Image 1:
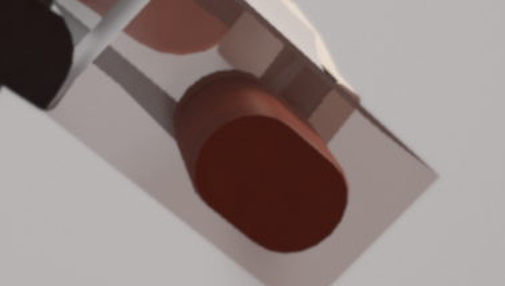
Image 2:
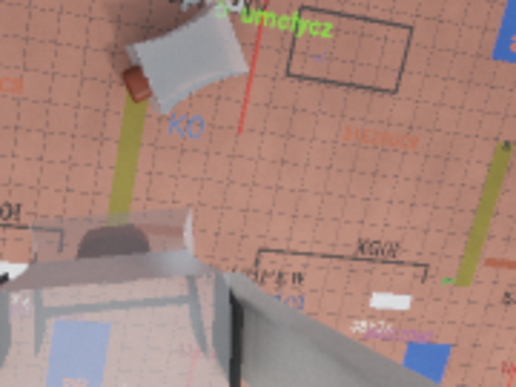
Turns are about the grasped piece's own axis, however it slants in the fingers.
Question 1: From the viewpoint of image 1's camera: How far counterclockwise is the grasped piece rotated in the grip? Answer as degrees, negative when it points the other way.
-5

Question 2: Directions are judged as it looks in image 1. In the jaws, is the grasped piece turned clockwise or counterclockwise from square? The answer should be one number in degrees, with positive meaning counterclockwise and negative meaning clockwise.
-5

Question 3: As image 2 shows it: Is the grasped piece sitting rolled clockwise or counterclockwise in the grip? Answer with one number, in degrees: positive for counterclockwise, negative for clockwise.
5
